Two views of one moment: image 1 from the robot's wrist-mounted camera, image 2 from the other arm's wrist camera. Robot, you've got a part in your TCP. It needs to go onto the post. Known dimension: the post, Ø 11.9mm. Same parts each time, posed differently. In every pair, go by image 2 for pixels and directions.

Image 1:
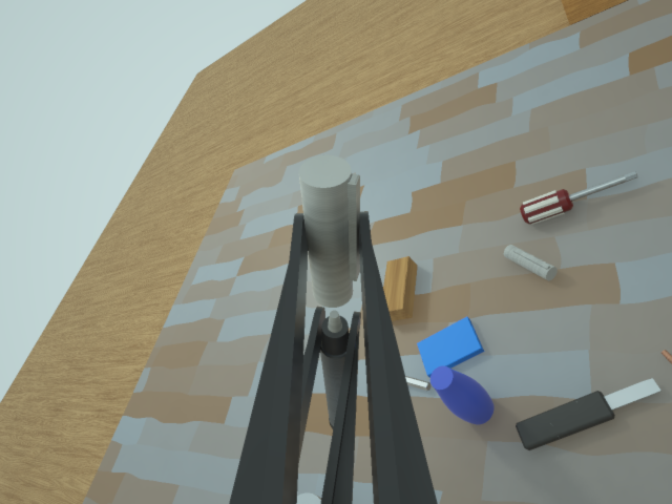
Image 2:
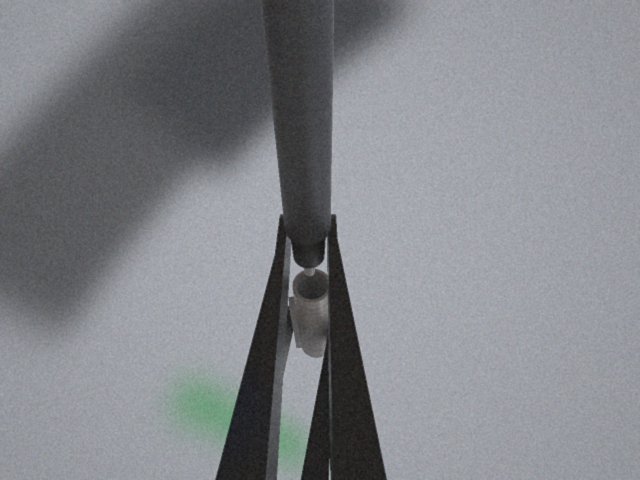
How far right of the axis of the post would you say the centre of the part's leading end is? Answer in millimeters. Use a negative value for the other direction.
0.6
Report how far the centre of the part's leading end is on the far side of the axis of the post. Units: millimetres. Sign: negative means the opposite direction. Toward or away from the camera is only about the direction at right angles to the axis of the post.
2.5
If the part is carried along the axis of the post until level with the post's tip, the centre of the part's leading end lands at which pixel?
[311, 266]
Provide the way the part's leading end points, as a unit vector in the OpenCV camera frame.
[-0.02, -0.58, -0.82]
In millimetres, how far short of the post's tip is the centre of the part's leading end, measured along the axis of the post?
11.9 mm

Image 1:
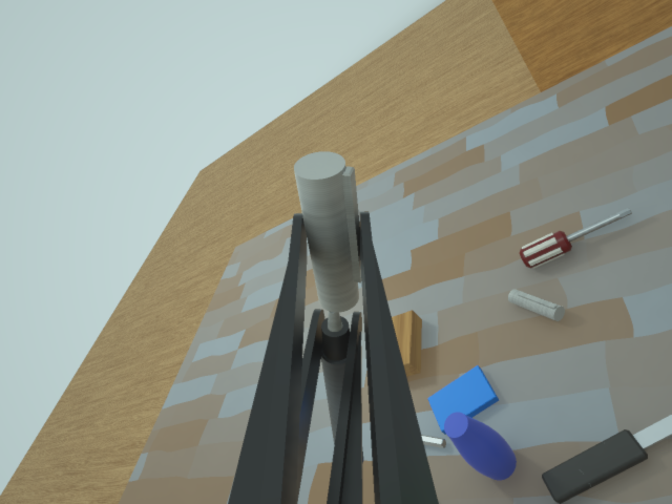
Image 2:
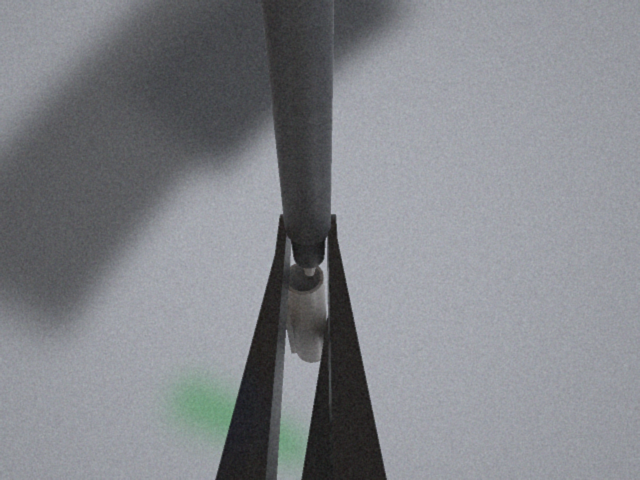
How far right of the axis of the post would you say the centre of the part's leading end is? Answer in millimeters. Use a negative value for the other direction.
-2.2
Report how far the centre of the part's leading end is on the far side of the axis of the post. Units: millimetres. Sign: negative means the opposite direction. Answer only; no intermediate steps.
1.6
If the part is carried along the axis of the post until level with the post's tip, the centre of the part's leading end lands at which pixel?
[303, 268]
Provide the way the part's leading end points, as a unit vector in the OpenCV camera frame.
[-0.04, -0.64, -0.77]
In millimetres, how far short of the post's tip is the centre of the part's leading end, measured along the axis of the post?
5.3 mm

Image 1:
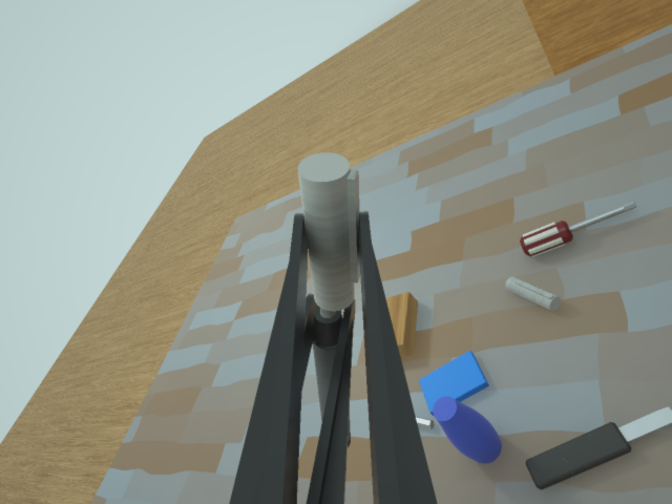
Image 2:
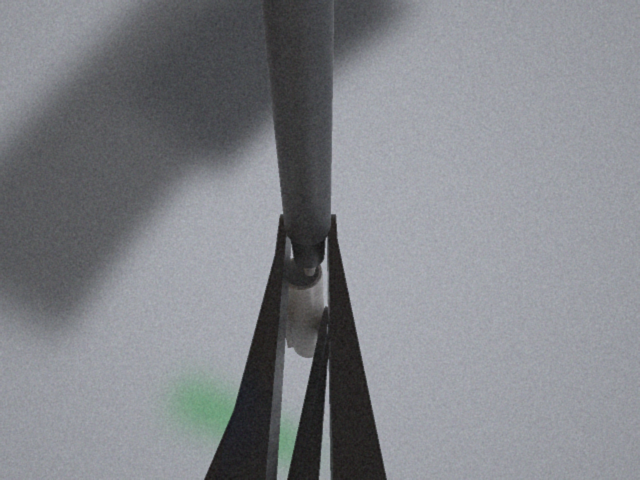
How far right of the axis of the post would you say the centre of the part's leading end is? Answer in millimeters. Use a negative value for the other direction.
-2.8
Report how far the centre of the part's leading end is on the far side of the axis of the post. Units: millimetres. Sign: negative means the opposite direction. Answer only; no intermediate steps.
0.5
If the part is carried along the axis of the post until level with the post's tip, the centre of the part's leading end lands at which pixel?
[301, 271]
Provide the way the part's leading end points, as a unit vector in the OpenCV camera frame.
[-0.03, -0.63, -0.78]
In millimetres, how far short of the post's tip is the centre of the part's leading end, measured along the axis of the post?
0.3 mm

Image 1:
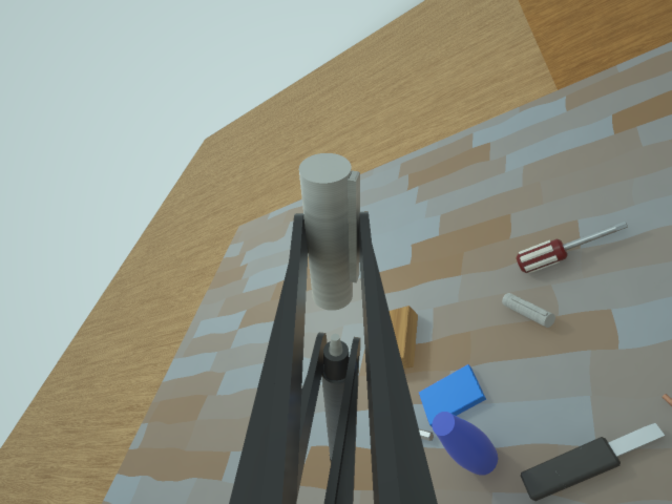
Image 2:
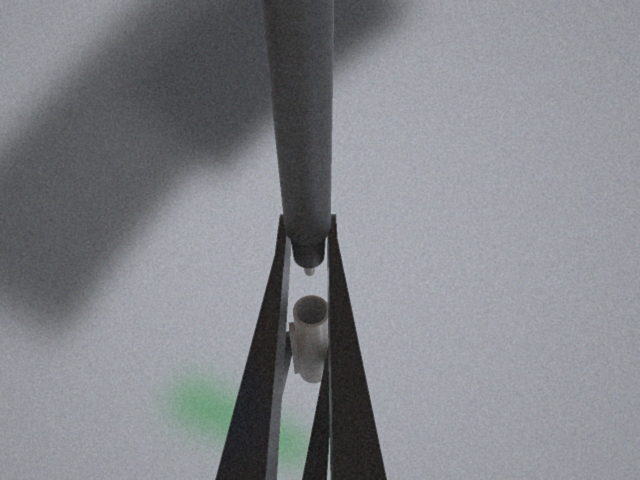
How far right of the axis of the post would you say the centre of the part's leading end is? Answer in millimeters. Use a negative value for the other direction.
0.0
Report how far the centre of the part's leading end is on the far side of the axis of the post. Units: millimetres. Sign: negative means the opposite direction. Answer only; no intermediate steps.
0.0
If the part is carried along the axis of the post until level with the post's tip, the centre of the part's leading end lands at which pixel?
[309, 272]
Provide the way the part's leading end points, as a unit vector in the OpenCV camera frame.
[-0.01, -0.64, -0.77]
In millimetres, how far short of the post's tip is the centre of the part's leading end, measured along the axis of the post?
26.6 mm

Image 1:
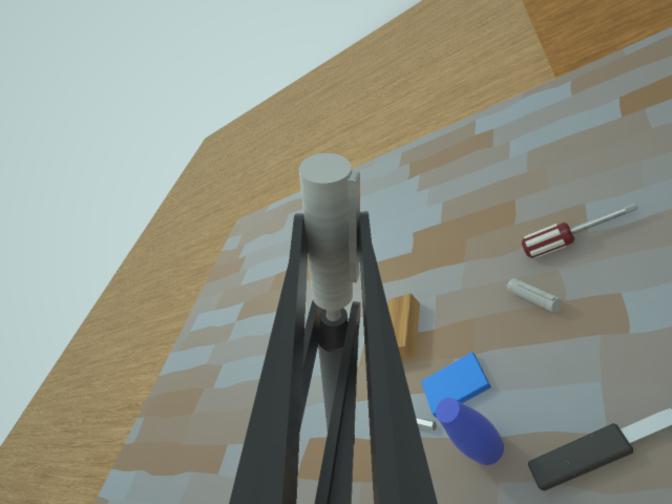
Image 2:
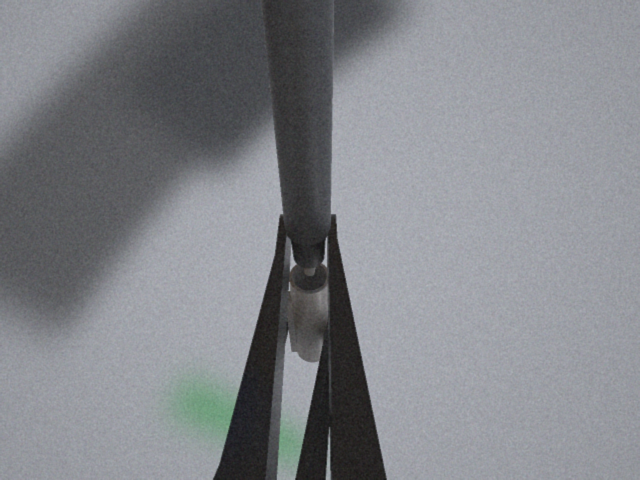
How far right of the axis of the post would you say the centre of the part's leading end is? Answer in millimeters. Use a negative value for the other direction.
-0.1
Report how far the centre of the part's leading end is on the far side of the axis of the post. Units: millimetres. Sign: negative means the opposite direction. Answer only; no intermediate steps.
0.0
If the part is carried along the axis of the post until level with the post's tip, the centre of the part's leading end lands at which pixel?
[309, 272]
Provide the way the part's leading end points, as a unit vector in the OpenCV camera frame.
[-0.01, -0.64, -0.77]
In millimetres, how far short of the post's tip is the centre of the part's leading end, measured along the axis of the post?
2.5 mm

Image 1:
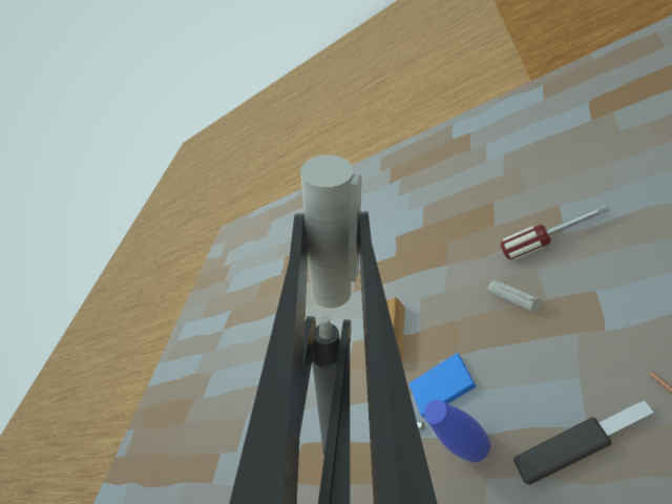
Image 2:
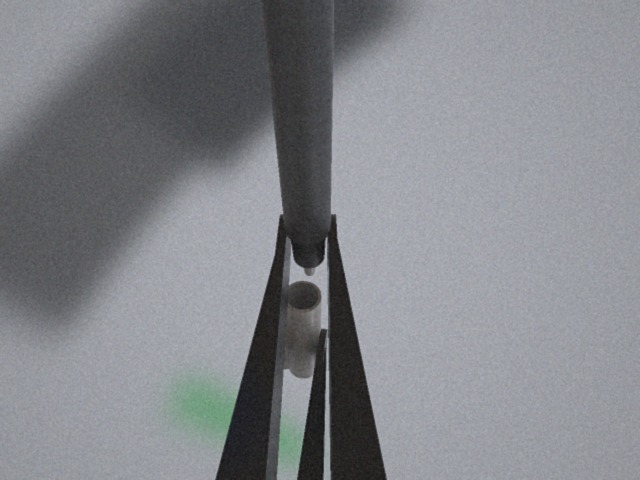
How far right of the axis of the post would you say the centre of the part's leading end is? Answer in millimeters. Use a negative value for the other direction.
-3.1
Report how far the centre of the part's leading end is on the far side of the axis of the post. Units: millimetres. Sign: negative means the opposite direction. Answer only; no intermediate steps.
0.6
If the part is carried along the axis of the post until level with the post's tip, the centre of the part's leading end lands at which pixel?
[300, 271]
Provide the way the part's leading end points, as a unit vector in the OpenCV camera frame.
[0.02, -0.67, -0.74]
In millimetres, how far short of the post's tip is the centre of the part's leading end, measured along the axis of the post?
16.3 mm
